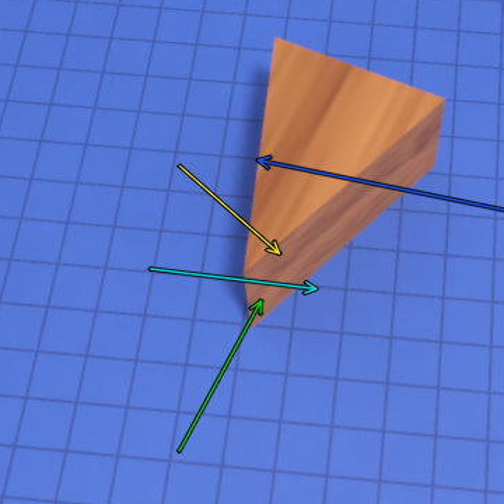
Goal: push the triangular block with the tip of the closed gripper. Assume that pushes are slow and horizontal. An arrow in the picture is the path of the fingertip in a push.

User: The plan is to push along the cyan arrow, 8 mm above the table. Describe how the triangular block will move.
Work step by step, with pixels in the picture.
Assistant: The push goes from [150, 268] to [316, 288].
In the picture, it goes mostly right.
The center of mass is at [323, 165]. Projected to the push's height, it's at [323, 176].
The push's line passes below the center of mass.
Pushing right, below the center of mass, turns it counterclockwise.
Answer: It slides, and turns counterclockwise by about 30° (seen from above).
